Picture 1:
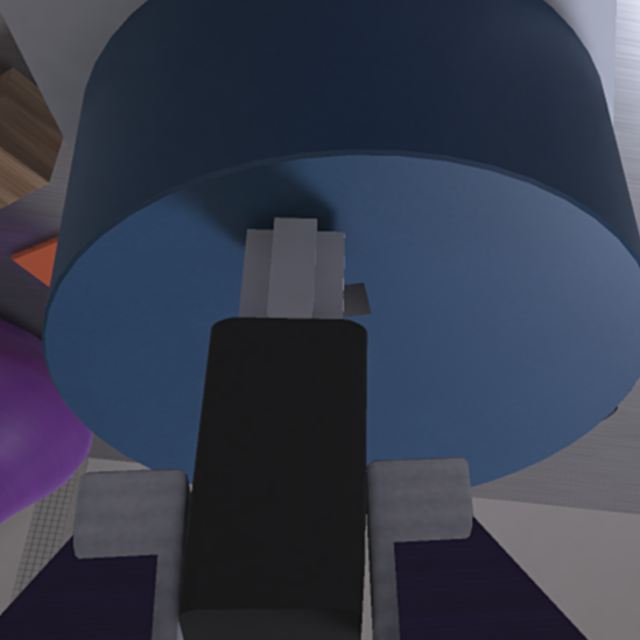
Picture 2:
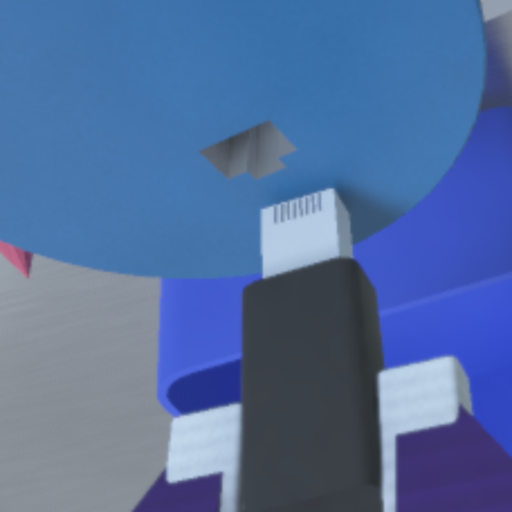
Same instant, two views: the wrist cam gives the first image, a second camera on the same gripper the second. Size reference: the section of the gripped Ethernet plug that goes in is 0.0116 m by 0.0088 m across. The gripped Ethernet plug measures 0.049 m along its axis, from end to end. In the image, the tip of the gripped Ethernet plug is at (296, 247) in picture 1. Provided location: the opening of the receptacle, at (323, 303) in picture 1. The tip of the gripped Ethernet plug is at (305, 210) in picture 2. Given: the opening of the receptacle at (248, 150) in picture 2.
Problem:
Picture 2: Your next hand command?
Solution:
Tilt the gripped Ethernet plug's tail end 2° left, pivoting on its leading end. Twist it 10° counterclockwise, as seen from its tail end. Move the gripped Ethernet plug 0.0086 m left and 0.0110 m closer to the camera. Then push it straight in.
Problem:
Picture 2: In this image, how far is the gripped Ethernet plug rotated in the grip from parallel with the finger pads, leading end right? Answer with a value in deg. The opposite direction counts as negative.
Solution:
-3
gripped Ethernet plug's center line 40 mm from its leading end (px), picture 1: (277, 549)
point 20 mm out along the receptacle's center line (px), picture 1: (325, 434)
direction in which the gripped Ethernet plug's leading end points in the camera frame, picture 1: [-0.05, -0.77, 0.64]
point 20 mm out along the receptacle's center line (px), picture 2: (241, 261)
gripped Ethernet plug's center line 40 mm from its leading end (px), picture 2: (319, 450)
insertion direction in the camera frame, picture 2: [-0.11, -0.77, 0.62]
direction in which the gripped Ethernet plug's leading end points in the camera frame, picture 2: [-0.16, -0.77, 0.62]
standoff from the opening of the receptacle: 0.0016 m
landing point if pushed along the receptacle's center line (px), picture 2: (305, 202)
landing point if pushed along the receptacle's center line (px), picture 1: (297, 237)
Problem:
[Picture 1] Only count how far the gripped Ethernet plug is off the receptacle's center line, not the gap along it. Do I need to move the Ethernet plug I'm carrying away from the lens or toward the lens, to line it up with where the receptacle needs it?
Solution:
I need to move it away from the lens.
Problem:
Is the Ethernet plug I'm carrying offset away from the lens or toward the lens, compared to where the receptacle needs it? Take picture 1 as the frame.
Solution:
It's offset toward the lens.
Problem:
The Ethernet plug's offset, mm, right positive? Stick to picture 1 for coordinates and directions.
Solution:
-3.3 mm
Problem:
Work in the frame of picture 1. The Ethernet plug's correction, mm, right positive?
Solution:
3.3 mm
